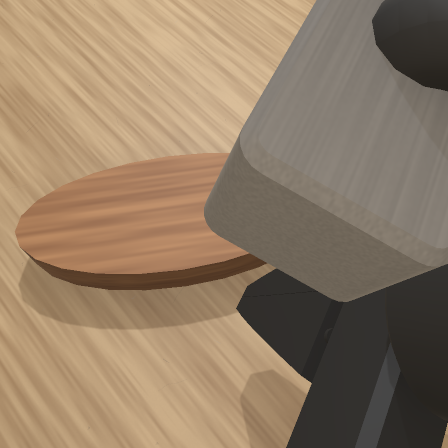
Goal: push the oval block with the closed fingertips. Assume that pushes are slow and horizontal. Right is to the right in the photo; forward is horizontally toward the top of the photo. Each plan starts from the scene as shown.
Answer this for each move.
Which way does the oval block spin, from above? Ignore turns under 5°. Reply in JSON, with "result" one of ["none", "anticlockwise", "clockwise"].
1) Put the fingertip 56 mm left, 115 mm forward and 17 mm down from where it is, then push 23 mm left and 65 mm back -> {"result": "anticlockwise"}
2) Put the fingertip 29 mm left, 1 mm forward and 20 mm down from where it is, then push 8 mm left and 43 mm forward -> {"result": "none"}
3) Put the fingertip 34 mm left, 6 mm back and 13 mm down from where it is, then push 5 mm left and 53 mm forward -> {"result": "none"}
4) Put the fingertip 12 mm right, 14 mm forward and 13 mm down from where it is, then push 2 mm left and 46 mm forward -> {"result": "anticlockwise"}
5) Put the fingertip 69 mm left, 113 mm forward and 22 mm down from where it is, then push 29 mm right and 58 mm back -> {"result": "none"}
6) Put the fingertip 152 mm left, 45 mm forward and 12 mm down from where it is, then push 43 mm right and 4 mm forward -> {"result": "none"}
